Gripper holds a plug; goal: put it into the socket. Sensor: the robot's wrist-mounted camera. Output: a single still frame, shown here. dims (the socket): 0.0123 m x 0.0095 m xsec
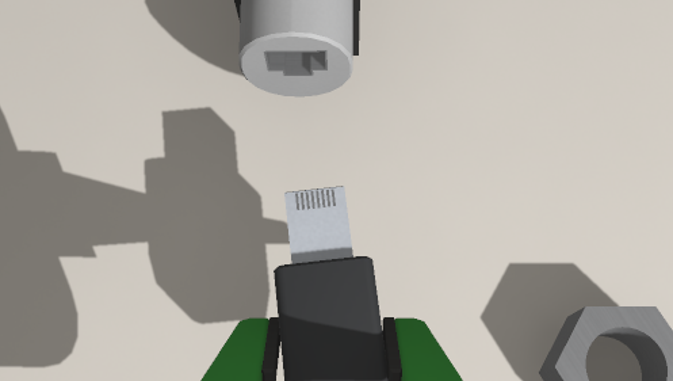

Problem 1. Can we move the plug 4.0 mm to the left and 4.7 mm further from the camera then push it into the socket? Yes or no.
No. Tilt the plug's rear end 7° to the left, pivoting on its tip. Then make that move, and push it straight in.

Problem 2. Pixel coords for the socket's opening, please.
(296, 60)

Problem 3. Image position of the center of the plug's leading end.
(314, 194)

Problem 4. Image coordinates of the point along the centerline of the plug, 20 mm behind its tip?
(326, 293)

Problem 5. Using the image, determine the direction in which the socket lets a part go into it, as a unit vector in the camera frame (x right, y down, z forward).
[0.00, -0.97, 0.25]

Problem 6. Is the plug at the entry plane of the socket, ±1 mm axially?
No

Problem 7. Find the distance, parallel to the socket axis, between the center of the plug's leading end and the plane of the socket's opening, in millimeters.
31.8 mm

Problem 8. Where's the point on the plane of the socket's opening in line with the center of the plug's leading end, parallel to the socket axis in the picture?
(315, 49)
